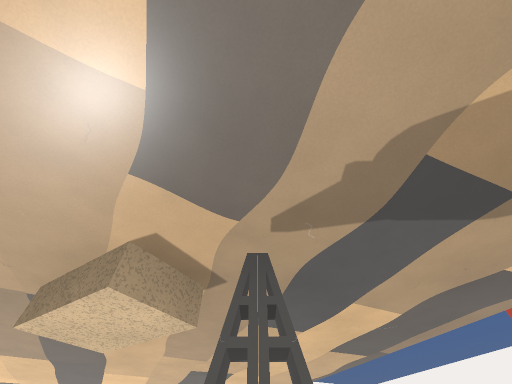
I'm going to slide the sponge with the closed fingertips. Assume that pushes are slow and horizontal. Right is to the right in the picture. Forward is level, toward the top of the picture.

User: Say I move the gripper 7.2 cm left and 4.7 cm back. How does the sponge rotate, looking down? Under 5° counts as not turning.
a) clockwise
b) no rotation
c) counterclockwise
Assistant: b

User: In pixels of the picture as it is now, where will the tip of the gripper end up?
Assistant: [139, 302]
